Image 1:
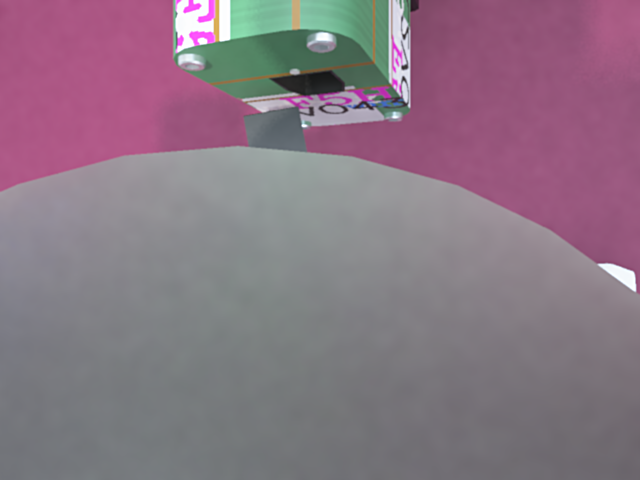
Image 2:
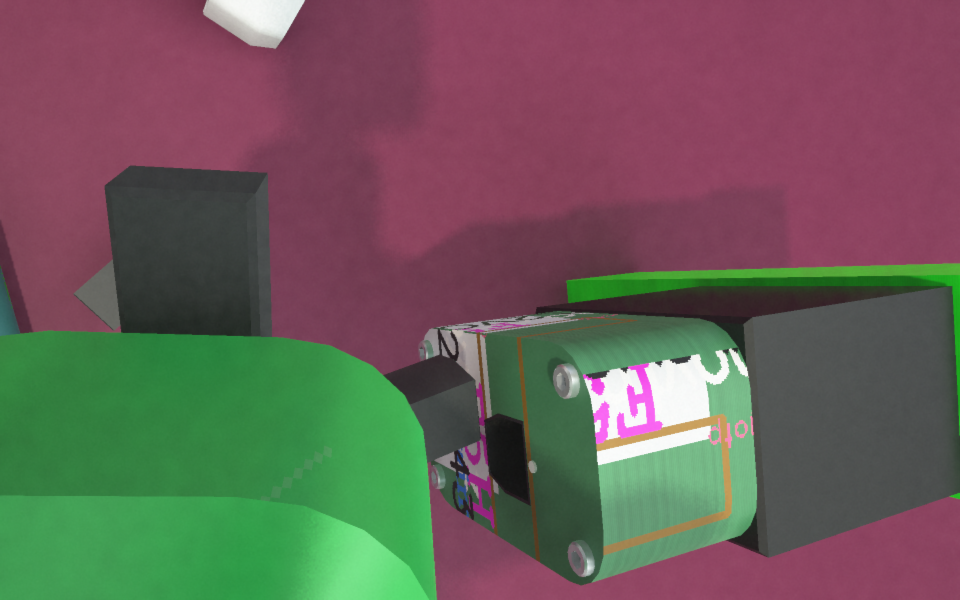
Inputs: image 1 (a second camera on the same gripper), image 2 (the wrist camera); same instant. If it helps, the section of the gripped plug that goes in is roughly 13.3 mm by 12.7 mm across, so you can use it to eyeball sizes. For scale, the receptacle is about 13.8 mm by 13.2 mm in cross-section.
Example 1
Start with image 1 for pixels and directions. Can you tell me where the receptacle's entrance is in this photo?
[312, 84]
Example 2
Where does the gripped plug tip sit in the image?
[273, 119]
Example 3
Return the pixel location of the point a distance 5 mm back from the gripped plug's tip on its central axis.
[276, 139]
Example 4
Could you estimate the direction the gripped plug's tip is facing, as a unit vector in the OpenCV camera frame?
[-0.18, -0.98, 0.07]
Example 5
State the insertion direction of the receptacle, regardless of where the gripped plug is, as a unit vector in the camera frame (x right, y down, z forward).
[0.00, -1.00, 0.02]
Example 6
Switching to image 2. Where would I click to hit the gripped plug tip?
[460, 391]
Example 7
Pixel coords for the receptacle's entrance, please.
[505, 454]
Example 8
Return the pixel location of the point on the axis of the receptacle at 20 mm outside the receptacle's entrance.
[399, 478]
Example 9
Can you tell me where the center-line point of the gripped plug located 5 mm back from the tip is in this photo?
[434, 401]
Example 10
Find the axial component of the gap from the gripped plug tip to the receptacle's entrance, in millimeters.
5.9
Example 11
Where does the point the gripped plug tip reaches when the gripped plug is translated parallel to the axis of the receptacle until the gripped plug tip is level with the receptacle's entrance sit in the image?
[489, 386]
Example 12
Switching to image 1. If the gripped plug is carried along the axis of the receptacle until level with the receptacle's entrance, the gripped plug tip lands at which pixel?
[273, 95]
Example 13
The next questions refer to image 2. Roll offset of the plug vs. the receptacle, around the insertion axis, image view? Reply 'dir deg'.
cw 22
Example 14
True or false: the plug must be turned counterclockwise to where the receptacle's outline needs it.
True
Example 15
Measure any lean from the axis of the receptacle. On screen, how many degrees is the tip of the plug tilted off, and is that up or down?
11°, up
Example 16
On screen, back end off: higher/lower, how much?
Lower, 11°
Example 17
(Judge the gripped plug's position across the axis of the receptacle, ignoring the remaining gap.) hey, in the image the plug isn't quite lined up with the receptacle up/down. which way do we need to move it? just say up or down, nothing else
down
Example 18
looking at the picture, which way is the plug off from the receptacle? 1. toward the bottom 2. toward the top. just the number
2
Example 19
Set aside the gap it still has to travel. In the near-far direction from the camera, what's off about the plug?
It's too far from the camera.
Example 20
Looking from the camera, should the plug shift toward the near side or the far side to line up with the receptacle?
Near side
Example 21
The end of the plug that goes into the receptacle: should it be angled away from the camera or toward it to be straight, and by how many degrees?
Away from the camera, 3°
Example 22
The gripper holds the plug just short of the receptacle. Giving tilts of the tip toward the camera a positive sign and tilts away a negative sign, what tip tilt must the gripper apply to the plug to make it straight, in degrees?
-3°
